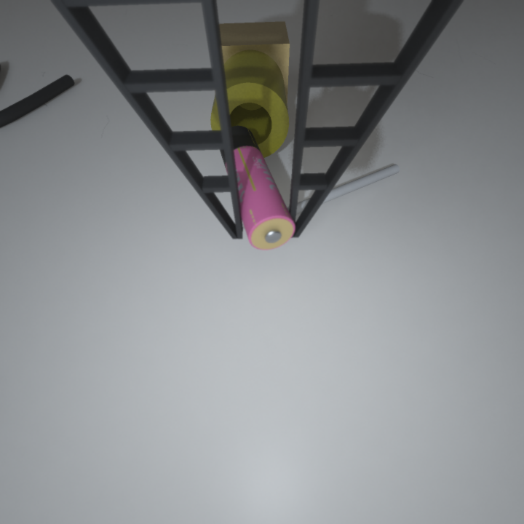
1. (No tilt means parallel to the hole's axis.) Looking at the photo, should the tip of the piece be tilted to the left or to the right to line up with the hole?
To the right.
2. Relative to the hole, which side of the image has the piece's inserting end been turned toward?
Left
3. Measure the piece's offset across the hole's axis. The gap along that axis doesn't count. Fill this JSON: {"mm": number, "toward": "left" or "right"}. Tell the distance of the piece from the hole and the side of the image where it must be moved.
{"mm": 4.8, "toward": "right"}
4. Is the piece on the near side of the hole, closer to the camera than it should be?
No
